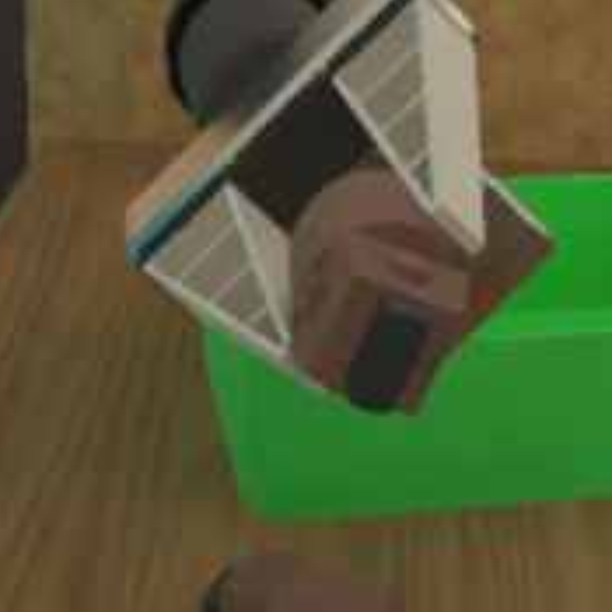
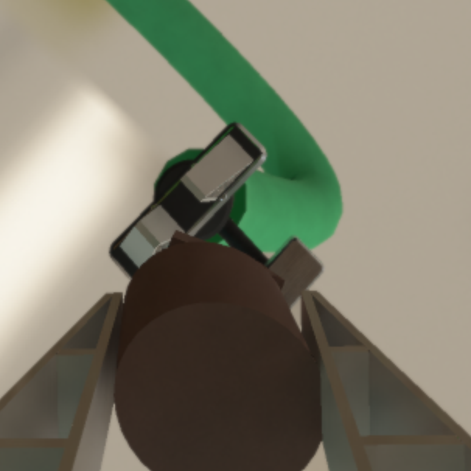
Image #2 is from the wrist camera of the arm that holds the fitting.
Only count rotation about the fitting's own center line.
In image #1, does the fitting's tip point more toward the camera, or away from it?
toward
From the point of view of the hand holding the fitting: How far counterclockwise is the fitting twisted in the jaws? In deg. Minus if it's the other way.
-23
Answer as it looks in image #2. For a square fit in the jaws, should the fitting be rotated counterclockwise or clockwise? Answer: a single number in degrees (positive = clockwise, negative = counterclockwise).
-23
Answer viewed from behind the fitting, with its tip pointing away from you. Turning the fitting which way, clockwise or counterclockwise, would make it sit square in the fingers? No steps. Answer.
counterclockwise
